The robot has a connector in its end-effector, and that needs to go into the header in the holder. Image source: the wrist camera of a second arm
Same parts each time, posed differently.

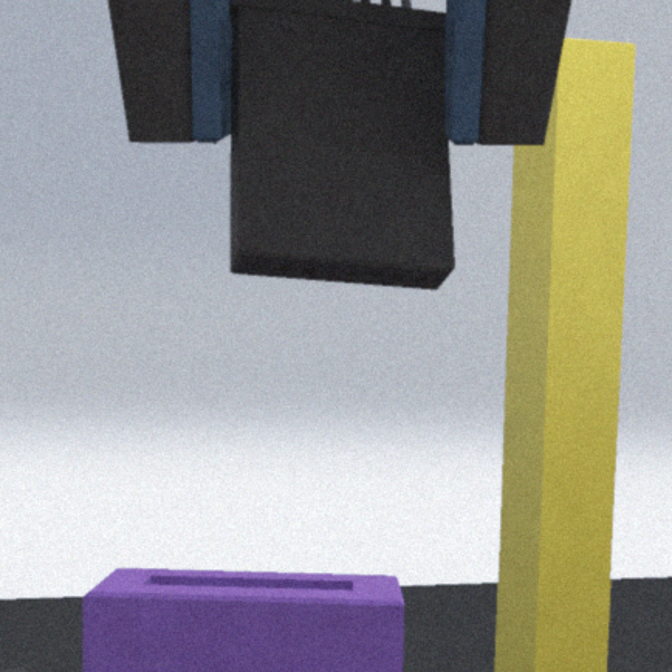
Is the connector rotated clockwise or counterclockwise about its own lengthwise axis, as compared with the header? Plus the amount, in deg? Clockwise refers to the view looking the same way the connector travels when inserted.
15° counterclockwise

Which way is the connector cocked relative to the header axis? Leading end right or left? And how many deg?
2° right

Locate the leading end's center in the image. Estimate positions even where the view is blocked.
(342, 273)

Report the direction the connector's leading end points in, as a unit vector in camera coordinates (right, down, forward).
[0.01, 0.96, -0.27]

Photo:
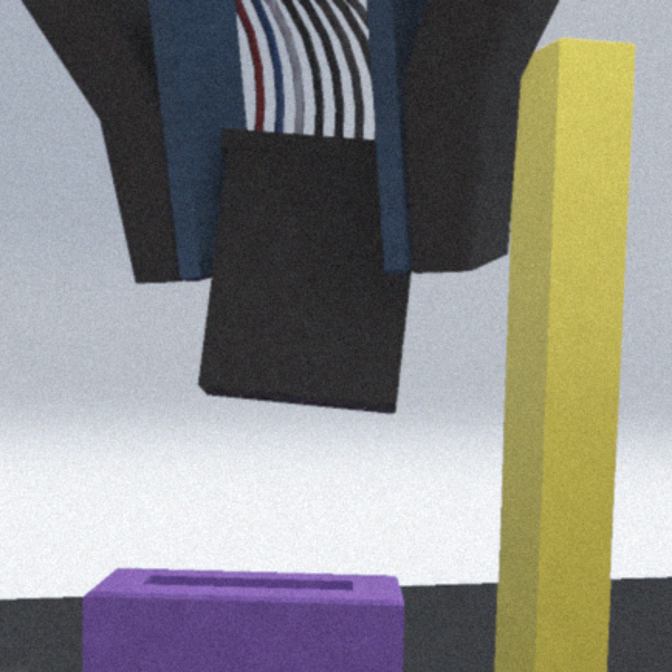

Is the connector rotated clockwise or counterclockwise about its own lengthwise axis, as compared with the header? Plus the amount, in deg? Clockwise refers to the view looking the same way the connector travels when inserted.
3° clockwise

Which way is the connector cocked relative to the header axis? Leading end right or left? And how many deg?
6° left

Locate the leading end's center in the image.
(297, 401)

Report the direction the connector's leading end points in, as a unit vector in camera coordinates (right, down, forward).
[-0.12, 0.99, -0.10]

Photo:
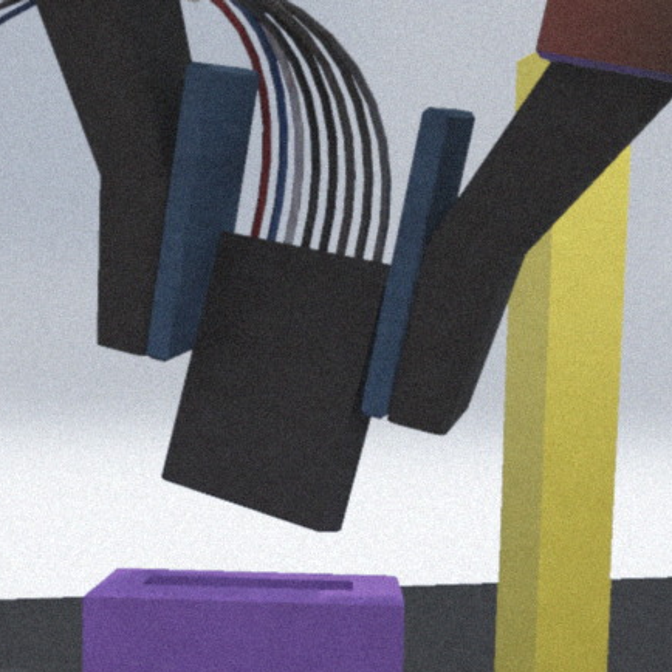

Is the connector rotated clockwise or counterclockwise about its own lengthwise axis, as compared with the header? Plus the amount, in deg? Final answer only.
27° clockwise

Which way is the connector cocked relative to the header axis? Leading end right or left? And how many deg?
13° left

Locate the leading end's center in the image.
(248, 506)

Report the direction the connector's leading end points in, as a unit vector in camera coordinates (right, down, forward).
[-0.25, 0.96, 0.09]

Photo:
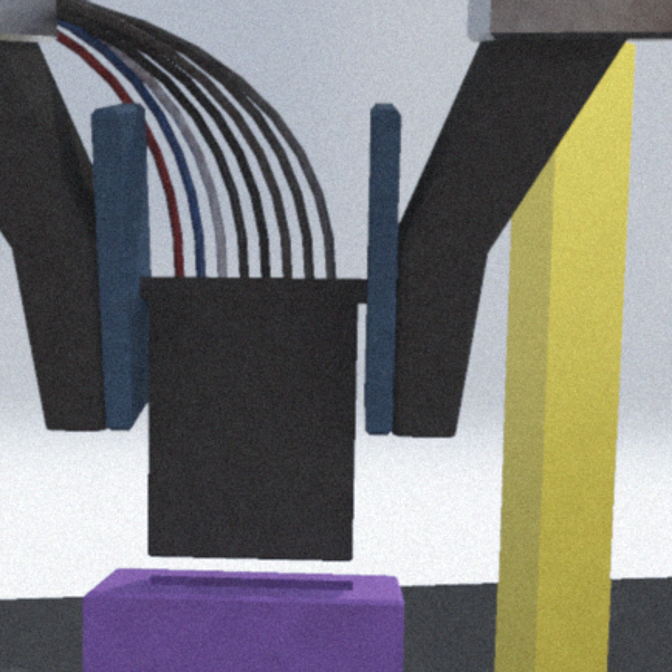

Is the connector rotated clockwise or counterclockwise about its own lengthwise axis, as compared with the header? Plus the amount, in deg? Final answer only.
0°

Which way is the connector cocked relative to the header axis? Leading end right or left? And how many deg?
0°

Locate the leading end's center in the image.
(251, 556)

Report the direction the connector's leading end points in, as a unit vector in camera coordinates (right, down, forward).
[-0.01, 1.00, 0.08]

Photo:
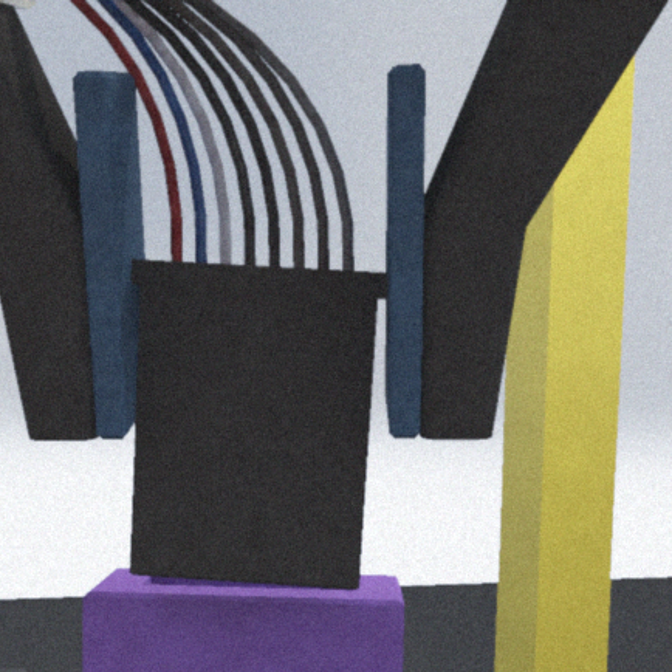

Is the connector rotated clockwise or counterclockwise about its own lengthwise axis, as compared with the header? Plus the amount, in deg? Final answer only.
0°

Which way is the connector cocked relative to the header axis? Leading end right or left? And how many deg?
2° left

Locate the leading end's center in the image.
(246, 577)

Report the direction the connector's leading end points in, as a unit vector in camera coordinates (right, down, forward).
[-0.06, 0.99, 0.12]

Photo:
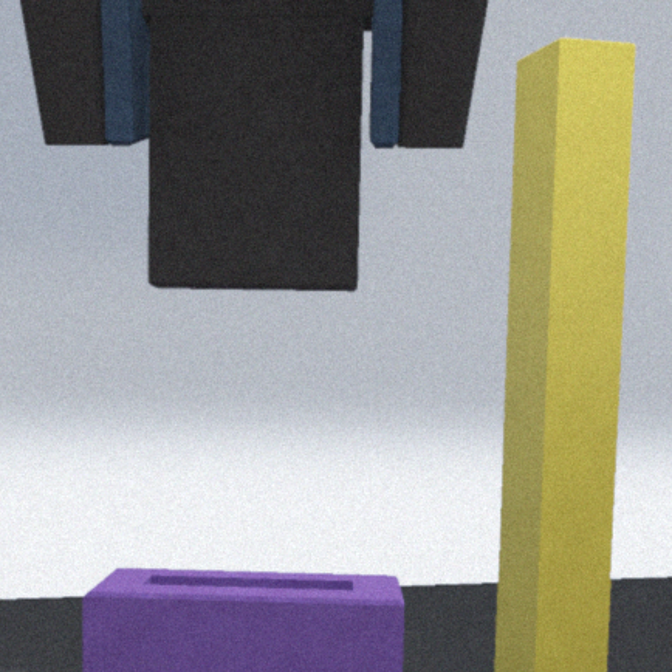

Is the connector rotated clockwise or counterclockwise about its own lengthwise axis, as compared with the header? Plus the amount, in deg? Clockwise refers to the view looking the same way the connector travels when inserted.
0°

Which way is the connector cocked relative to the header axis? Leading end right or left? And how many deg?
0°

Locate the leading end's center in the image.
(254, 288)

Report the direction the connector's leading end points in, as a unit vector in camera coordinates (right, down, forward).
[-0.02, 1.00, 0.08]
